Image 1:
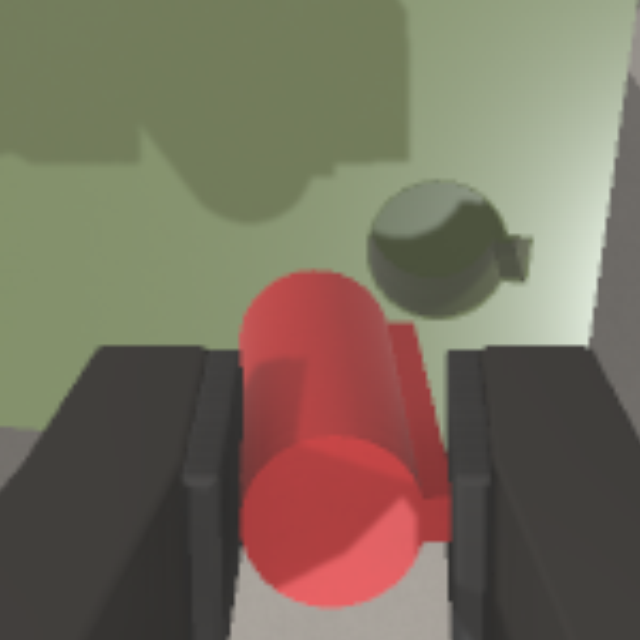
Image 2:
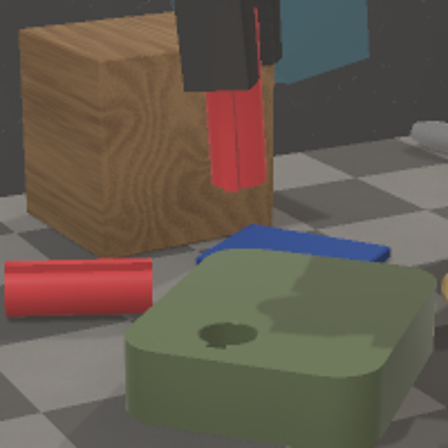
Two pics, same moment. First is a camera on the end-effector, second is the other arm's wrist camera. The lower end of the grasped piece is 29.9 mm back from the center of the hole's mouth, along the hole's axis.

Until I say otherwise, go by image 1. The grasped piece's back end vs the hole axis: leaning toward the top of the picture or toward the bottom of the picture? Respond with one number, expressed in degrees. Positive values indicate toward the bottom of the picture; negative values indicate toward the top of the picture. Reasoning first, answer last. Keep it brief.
Tip at (314, 341)
30 mm back along its center line: (330, 491)
If it were straight, that would be at (305, 468)
The difference has a component of 23.6 px toward the bottom of the picture
At about 14.96 px/mm, that's 23.6 / 14.96 = 1.6 mm
Its back end leans asin(1.6 / 30) = 3° that way, so its tip points toward the top of the picture
=> 3
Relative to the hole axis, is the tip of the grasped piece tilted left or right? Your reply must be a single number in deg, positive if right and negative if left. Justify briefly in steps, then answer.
Tip at (314, 341)
30 mm back along its center line: (330, 491)
If it were straight, that would be at (305, 468)
The difference has a component of 25.0 px right
At about 15.77 px/mm, that's 25.0 / 15.77 = 1.6 mm
Its back end leans asin(1.6 / 30) = 3° that way, so its tip points left
=> -3
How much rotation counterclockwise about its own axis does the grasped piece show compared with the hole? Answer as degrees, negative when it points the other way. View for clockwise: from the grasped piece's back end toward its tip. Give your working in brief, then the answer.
Across its tip, its midline runs from (227, 343) to (401, 340)
Matched to the hole, that would run from (227, 333) to (400, 349)
So it's rolled about 7° counterclockwise
=> 7
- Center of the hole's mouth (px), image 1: (438, 250)
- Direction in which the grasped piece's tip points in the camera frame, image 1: [-0.07, -0.30, 0.95]
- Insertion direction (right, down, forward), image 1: [-0.01, -0.25, 0.97]
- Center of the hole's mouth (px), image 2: (228, 333)
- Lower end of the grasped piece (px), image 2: (239, 179)
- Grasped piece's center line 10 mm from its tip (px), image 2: (236, 133)
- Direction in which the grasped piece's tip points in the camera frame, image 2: [0.07, 0.93, 0.36]
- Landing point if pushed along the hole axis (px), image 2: (239, 315)
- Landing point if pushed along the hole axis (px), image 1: (321, 251)
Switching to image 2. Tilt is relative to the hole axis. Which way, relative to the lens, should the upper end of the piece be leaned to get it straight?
Away from the lens
